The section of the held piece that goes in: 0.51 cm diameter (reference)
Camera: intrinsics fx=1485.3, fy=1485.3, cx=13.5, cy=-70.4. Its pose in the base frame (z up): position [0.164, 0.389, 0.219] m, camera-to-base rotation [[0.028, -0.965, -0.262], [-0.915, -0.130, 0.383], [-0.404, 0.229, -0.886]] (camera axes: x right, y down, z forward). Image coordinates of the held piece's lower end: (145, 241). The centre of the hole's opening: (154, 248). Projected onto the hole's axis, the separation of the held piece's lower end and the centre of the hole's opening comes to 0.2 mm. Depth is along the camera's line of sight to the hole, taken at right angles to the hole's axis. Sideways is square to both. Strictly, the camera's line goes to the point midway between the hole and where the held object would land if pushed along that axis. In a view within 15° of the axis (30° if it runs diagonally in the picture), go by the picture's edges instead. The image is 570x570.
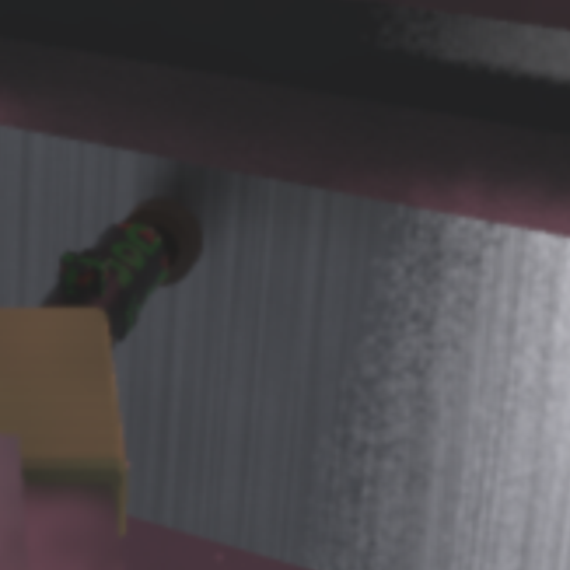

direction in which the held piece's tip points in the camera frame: [0.40, -0.21, 0.89]
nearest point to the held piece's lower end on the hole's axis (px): (154, 248)
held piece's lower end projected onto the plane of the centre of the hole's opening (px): (146, 240)
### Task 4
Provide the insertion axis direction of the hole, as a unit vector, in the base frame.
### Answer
[0.00, 0.00, -1.00]
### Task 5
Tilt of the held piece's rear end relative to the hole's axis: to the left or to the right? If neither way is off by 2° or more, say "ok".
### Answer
ok
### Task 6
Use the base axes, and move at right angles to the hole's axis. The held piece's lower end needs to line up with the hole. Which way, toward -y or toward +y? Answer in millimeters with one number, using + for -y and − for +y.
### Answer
1
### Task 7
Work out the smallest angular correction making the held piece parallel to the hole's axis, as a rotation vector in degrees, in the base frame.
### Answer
[0, -1, 0]
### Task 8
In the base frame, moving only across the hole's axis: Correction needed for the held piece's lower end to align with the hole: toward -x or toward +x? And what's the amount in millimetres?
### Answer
-x, 1 mm
